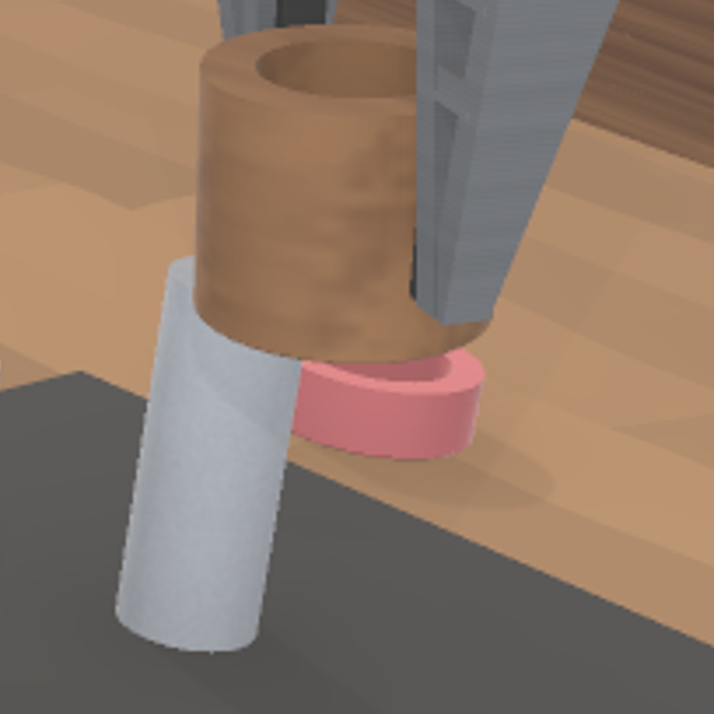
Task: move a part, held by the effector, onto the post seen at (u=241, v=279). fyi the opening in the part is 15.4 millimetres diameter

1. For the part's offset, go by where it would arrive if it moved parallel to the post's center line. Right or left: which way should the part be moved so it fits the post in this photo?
left
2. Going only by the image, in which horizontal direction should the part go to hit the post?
Leftward
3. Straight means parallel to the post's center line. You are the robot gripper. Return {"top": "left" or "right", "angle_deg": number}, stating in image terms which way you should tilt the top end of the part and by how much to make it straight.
{"top": "right", "angle_deg": 7}
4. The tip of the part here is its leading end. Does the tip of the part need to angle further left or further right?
Further left
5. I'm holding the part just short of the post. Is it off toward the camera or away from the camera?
It's off toward the camera.
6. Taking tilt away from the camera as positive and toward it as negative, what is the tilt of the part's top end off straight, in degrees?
-4°
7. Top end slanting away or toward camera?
toward
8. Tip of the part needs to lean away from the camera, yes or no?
No
